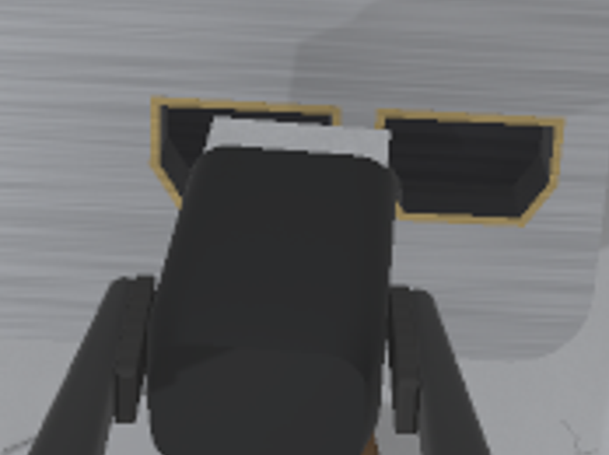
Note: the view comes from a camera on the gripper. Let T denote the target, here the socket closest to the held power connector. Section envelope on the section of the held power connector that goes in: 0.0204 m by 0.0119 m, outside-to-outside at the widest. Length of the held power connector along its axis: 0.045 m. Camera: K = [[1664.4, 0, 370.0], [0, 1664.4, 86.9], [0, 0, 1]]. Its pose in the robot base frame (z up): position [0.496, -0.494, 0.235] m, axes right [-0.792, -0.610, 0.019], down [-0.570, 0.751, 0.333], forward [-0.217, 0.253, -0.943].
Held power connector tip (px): (300, 166)
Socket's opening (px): (244, 157)
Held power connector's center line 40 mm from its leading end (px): (263, 378)
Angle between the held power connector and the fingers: 10 degrees
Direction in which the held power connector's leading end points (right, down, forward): [0.05, -0.47, 0.88]
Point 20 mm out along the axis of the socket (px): (235, 223)
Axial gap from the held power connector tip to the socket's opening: 0.0109 m
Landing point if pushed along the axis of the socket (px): (302, 133)
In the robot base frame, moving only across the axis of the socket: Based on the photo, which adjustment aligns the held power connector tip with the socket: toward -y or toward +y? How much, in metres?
+y, 0.0069 m
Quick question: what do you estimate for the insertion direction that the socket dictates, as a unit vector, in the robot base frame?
[0.00, 0.00, -1.00]
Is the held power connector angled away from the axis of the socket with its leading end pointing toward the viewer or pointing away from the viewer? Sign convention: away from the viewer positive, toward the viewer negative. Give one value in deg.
-9
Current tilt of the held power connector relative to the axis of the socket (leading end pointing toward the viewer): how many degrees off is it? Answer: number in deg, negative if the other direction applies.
+9
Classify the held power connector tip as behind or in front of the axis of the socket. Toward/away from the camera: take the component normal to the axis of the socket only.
In front
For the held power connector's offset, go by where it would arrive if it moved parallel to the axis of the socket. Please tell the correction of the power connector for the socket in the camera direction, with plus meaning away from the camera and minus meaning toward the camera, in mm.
+4.0 mm
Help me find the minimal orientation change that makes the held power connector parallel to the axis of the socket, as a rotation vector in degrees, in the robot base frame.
[9, 2, 0]
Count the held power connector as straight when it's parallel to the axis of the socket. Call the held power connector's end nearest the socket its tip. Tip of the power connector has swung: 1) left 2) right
2
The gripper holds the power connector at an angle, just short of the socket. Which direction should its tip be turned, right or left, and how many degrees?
Left, 3 degrees
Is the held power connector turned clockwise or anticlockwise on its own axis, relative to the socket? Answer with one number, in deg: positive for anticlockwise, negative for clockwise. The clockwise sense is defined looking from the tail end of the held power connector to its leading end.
0
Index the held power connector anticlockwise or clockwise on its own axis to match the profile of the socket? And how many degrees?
0 degrees
